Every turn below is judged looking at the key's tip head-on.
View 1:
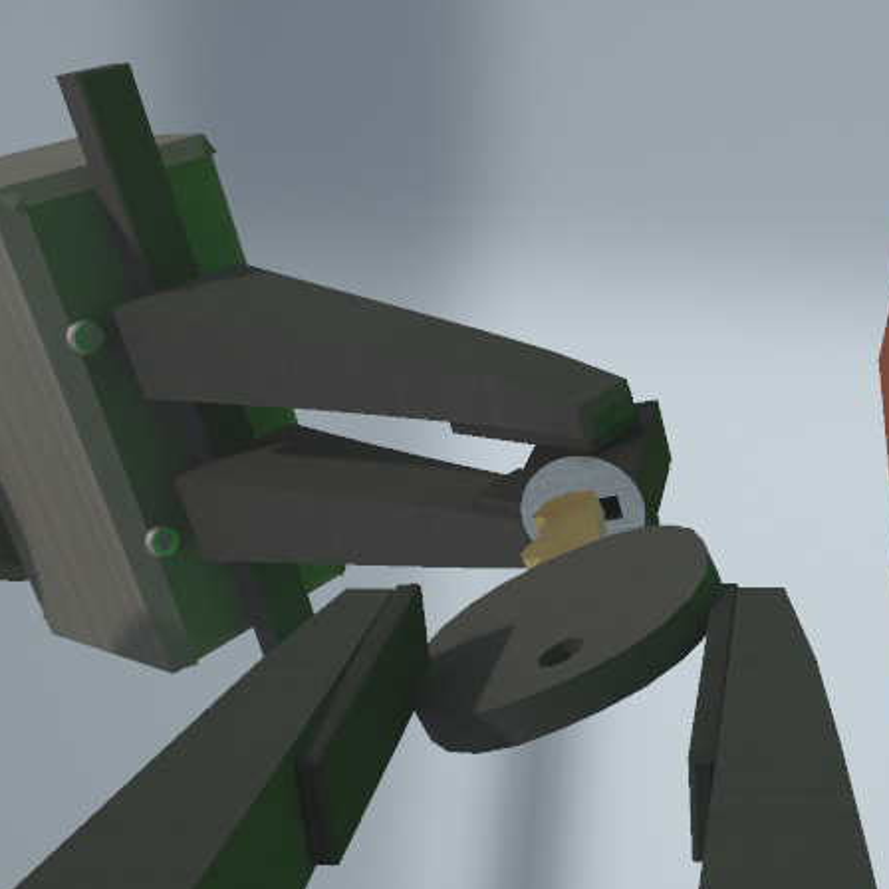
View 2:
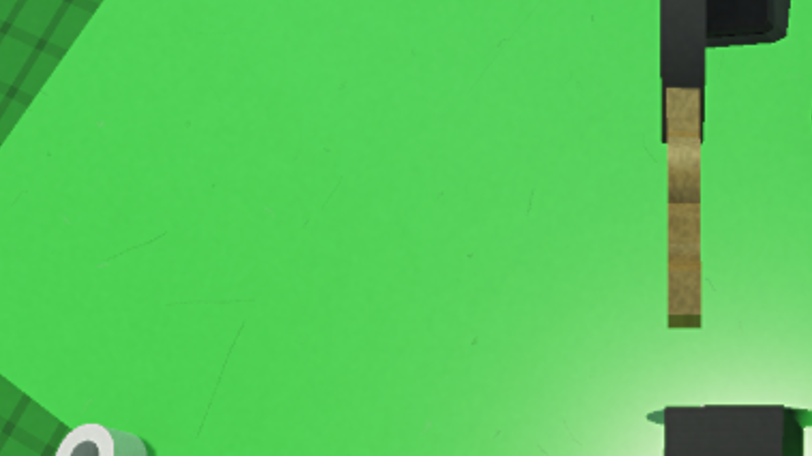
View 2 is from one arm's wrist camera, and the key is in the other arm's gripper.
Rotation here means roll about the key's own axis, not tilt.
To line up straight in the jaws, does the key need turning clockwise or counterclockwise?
Counterclockwise

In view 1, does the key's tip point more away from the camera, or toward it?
Away
